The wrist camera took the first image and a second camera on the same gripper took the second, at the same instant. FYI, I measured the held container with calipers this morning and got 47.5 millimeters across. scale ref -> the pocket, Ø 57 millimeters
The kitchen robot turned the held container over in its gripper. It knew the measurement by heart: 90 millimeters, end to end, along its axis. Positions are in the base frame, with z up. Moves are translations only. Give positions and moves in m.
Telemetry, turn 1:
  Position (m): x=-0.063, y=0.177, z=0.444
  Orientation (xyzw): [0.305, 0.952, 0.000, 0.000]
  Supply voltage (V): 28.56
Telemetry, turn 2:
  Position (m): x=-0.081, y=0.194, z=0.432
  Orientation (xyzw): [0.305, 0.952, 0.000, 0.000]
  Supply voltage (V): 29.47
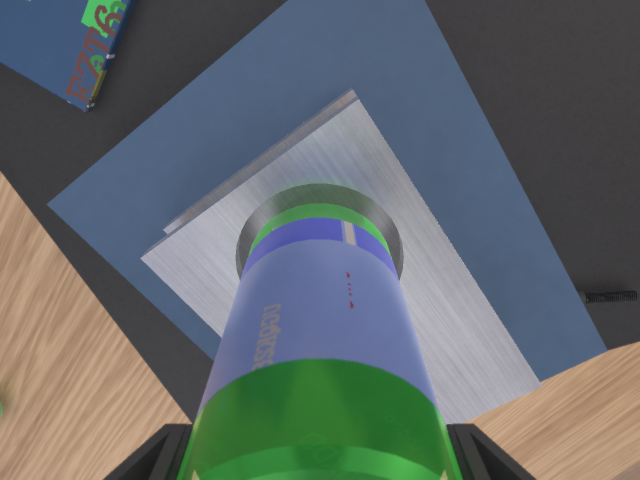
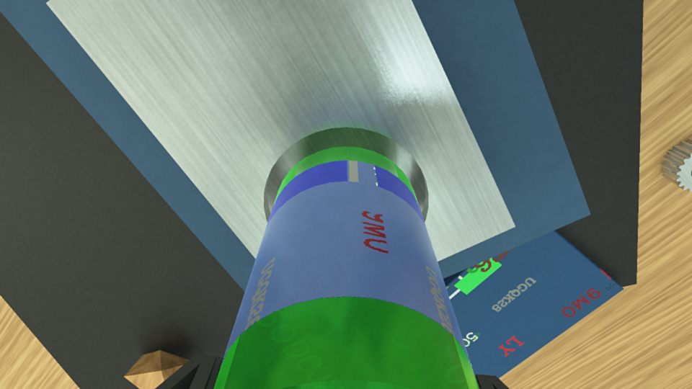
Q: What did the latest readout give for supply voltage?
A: 29.47 V

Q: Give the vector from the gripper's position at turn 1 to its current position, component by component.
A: x=-0.018, y=0.017, z=-0.012
